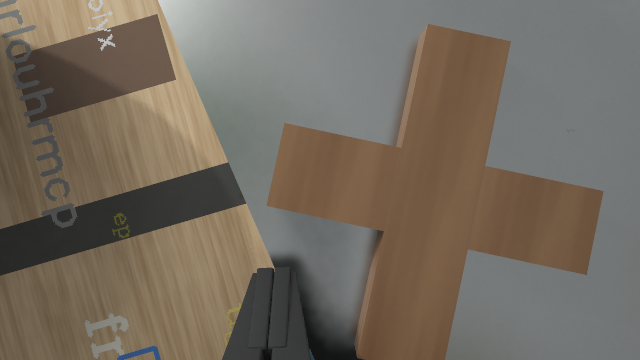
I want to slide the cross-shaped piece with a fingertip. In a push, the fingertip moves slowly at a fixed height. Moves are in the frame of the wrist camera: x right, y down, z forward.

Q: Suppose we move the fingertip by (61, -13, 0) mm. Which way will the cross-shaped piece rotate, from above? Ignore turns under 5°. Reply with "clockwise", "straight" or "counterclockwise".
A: counterclockwise

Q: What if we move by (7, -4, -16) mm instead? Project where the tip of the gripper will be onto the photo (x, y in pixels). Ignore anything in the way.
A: (294, 281)

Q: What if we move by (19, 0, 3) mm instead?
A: (331, 280)
